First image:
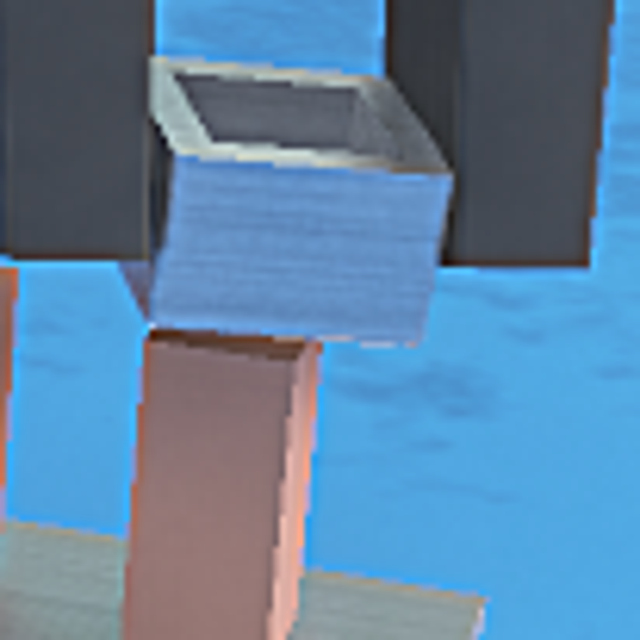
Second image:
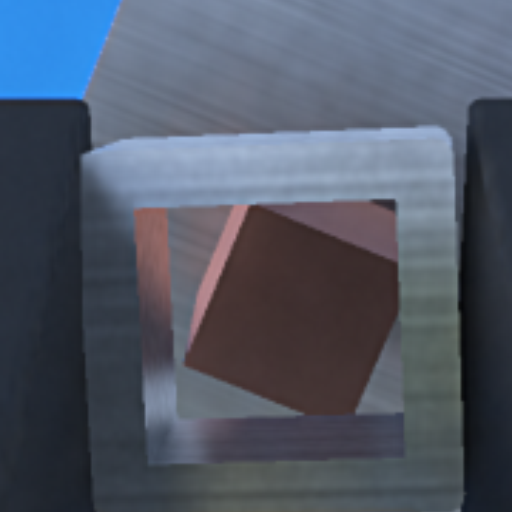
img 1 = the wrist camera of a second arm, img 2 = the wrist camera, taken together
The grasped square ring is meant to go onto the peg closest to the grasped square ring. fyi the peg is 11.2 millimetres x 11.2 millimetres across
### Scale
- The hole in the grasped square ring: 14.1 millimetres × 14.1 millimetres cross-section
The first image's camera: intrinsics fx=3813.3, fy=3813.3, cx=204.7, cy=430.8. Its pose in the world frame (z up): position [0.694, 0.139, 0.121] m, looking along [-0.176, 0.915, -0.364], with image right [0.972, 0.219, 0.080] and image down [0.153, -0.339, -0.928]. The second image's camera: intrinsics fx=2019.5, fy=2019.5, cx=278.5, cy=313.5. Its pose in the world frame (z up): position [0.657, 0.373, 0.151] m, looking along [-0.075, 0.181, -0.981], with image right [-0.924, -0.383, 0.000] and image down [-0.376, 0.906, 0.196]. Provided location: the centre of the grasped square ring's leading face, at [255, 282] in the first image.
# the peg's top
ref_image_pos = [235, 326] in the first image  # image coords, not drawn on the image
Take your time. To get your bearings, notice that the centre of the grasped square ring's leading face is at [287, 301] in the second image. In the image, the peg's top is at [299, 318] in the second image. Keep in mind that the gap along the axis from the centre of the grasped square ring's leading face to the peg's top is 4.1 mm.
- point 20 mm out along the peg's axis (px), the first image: [259, 62]
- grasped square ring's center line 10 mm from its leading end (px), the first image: [279, 153]
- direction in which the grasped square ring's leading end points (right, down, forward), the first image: [-0.16, 0.90, 0.40]
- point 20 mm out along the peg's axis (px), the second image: [302, 393]
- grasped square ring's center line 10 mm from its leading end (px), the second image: [274, 325]
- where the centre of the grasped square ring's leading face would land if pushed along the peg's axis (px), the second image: [286, 288]
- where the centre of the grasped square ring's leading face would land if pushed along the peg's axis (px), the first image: [250, 335]

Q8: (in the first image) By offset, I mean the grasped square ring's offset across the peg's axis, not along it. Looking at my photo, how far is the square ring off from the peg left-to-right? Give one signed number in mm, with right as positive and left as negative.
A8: +1.1 mm

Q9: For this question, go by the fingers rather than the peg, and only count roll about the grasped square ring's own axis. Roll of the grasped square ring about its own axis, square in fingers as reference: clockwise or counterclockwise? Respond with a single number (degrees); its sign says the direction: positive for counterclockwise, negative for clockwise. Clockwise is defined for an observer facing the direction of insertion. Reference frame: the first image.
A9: 2

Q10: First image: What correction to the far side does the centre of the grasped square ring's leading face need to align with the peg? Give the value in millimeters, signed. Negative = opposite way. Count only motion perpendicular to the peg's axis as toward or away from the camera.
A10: 1.7

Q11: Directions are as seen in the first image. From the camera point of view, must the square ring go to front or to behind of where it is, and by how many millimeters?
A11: To behind, 1.7 mm

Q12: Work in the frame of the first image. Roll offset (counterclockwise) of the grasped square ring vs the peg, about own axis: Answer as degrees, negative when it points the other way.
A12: 25

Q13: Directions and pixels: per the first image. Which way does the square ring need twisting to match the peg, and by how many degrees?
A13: Clockwise, 25°

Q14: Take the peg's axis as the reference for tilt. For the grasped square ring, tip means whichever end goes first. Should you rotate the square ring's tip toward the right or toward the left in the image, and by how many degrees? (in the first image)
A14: Toward the right, 5°
